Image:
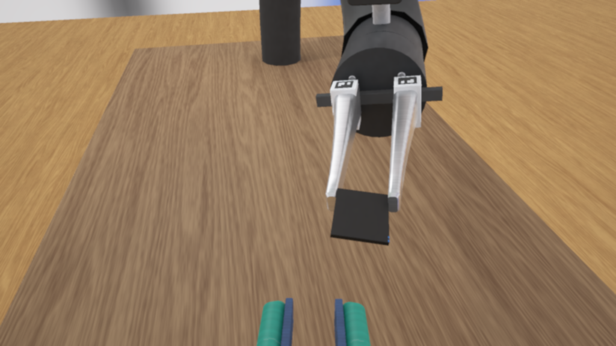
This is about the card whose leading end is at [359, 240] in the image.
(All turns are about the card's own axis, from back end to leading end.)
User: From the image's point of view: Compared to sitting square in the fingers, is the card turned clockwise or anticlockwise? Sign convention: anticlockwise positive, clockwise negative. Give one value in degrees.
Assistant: -12
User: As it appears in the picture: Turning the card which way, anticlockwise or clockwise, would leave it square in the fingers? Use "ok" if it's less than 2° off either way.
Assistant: Anticlockwise
